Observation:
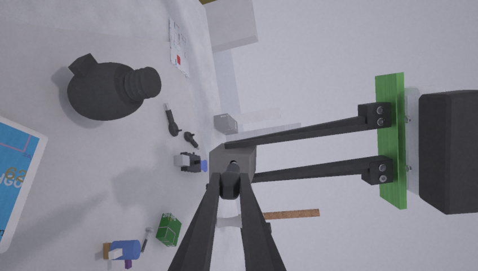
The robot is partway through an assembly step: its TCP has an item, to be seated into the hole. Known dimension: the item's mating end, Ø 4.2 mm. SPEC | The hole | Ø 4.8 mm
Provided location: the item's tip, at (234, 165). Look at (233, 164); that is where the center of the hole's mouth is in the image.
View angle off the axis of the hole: 19 degrees
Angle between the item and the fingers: 4 degrees
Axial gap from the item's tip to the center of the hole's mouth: 11.9 mm
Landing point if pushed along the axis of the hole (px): (237, 160)
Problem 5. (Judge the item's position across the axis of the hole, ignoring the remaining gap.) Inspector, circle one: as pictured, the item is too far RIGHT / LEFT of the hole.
Right
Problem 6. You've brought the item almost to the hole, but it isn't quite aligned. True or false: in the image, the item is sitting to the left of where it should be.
False
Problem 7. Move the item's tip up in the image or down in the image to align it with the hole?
Down
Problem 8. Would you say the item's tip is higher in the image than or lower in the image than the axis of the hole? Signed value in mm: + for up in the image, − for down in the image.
2.6
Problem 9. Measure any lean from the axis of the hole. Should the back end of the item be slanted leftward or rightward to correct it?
It should be slanted leftward.
